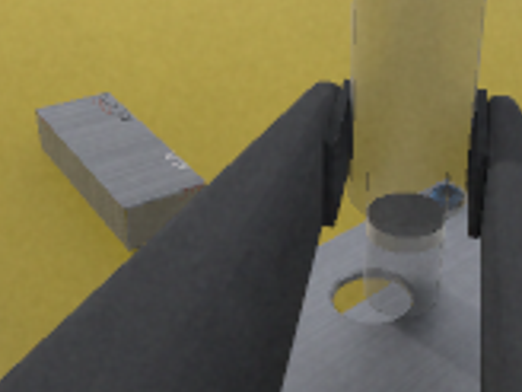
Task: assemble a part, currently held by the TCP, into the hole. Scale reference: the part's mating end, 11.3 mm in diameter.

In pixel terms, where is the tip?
(401, 293)
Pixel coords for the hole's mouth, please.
(372, 294)
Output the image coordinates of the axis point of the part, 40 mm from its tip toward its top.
(416, 42)
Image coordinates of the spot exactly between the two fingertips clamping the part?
(413, 122)
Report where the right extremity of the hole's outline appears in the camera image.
(412, 295)
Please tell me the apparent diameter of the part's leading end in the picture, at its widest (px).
72 px
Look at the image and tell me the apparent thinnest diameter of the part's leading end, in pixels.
46 px
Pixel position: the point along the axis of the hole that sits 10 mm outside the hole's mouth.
(374, 239)
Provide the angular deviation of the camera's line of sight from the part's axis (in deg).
50.9°
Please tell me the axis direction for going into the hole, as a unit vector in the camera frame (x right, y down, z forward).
[-0.07, 0.88, 0.47]
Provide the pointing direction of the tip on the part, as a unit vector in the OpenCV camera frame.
[-0.07, 0.88, 0.47]
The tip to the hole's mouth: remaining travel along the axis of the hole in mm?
0 mm
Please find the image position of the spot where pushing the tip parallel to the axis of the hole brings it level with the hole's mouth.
(401, 295)
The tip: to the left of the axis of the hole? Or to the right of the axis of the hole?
Right
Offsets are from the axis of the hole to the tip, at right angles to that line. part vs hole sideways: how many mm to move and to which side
4 mm, left
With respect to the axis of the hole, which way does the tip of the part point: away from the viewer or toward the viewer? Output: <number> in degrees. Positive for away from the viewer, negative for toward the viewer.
0.0
